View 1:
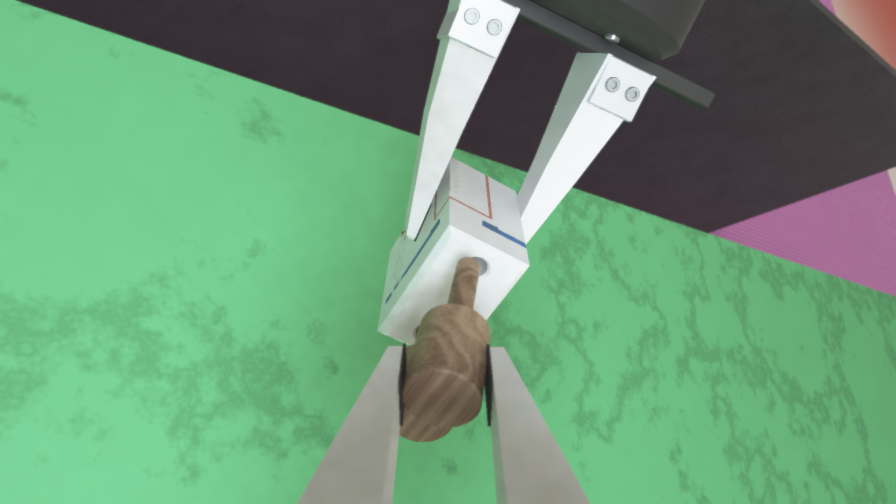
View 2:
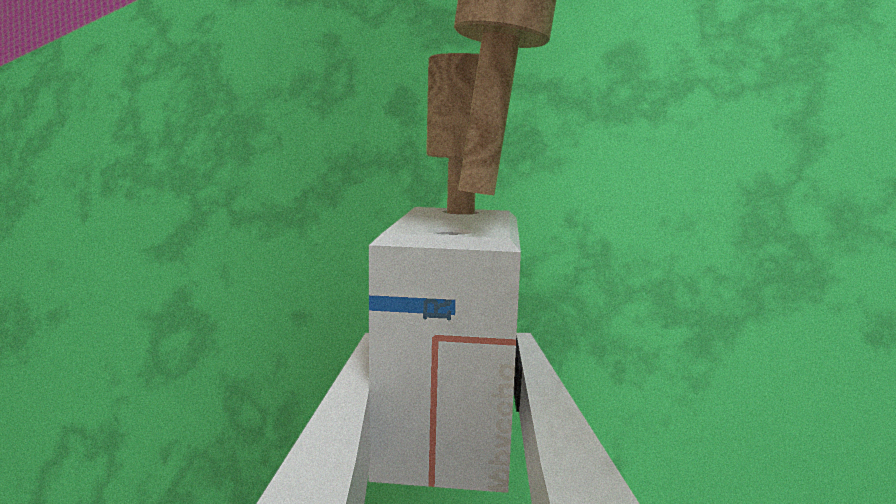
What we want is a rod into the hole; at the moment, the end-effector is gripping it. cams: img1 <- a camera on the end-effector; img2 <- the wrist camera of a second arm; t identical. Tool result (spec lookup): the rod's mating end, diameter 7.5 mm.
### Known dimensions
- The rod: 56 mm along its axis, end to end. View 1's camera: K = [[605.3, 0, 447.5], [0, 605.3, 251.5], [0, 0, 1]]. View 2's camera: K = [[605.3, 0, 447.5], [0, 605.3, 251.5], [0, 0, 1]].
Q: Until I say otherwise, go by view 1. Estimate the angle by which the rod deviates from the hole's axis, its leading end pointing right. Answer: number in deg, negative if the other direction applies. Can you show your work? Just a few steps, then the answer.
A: Leading end at (468, 267)
50 mm back along its center line: (444, 382)
If it were straight, that would be at (472, 385)
The difference has a component of 27.5 px left
At about 4.17 px/mm, that's 27.5 / 4.17 = 6.6 mm
Its tail end leans asin(6.6 / 50) = 8° that way, so its leading end points right
So: 8
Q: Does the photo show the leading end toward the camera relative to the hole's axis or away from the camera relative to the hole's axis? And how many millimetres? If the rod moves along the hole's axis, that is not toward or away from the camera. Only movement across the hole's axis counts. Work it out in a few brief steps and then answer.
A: View 1: leading end at (468, 267), hole at (475, 268)
View 2: leading end at (476, 192), hole at (449, 231)
Let g be the gap along the axis, d the offset away from view 1's camera, and s the offset to the right in view 1
s ≈ -2.3 mm
In view 1 it looks -0.6 mm out along the axis: 0.57 g + 0.82 d + 0.01 s = -0.6
In view 2 it looks 8.0 mm out along the axis: 0.99 g + 0.14 d - 0.08 s = 8.0
Solving: g = 8.9 mm, d = -6.9 mm
So: Toward, 6.9 mm
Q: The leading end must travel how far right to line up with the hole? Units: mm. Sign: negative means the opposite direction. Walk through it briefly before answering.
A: Leading end at (468, 267), hole at (475, 268)
Gap along the axis ≈ 8.9 mm
Pushed straight in, it lands at (467, 251)
Its miss has a component of 7.0 px left
Scale that way ≈ 3.09 px/mm
Offset = 7.0 / 3.09 = 2.3 mm
So: 2.3
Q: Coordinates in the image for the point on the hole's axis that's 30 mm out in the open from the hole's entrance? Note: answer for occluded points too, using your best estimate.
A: (478, 328)
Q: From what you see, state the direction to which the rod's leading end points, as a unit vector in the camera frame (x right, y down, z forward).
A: [0.14, -0.53, 0.84]
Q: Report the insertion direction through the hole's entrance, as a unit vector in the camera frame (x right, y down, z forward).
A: [0.01, -0.54, 0.84]
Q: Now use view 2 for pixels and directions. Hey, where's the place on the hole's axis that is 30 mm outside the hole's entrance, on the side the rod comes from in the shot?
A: (453, 86)
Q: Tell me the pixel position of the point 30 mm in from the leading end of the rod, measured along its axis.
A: (500, 41)
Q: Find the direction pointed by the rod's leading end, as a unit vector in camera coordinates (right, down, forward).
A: [-0.15, 0.98, 0.14]
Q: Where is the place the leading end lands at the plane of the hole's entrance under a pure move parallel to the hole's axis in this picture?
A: (474, 235)
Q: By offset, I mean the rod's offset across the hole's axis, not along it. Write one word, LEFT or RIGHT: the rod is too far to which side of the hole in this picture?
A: RIGHT
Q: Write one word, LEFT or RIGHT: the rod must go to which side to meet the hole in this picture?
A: LEFT
